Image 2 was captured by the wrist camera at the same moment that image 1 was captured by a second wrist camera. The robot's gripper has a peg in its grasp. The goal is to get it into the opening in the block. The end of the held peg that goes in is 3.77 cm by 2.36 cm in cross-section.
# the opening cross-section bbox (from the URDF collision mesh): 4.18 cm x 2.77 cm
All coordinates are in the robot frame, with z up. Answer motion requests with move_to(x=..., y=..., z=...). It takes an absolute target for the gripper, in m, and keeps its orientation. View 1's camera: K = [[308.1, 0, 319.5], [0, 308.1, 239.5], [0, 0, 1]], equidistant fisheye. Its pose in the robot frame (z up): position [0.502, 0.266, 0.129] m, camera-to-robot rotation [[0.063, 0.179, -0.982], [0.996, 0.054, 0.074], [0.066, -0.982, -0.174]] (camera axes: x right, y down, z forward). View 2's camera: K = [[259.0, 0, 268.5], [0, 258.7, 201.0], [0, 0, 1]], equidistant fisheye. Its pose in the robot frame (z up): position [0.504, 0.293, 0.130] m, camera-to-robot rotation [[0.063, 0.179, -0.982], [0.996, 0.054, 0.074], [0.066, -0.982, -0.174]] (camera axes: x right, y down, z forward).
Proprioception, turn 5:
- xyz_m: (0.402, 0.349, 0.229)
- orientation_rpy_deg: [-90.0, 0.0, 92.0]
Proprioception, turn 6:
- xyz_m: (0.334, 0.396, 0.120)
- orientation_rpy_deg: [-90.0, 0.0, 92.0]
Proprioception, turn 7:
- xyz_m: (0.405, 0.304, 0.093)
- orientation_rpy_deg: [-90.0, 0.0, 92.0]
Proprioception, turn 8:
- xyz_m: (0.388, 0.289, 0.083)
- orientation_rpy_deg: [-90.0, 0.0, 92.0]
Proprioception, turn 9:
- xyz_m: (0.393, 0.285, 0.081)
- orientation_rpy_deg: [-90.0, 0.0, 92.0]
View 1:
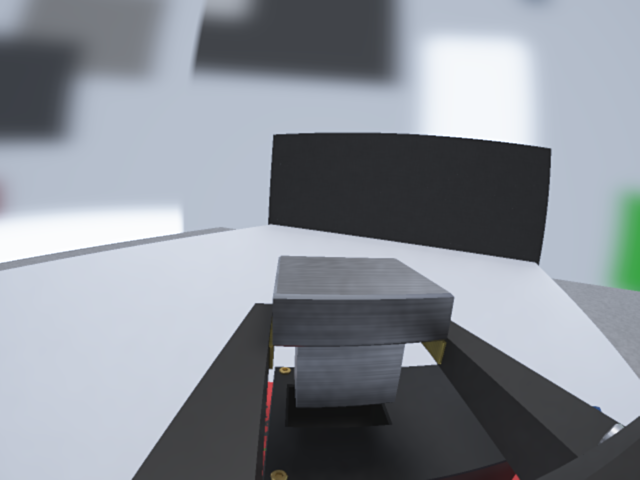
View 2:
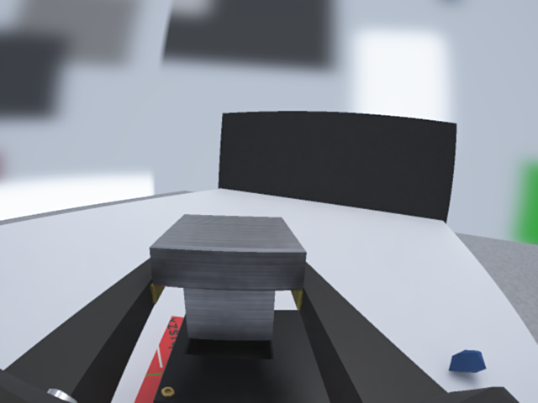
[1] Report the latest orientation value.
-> [-90.0, 0.0, 92.0]

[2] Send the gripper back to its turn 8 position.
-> move_to(x=0.388, y=0.289, z=0.083)
